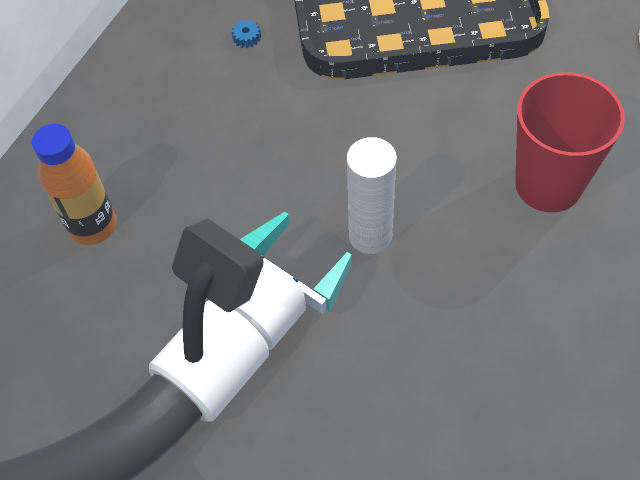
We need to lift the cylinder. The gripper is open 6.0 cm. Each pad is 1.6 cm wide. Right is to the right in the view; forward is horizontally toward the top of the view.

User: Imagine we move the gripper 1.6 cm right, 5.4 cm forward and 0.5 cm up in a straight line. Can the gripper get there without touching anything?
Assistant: No
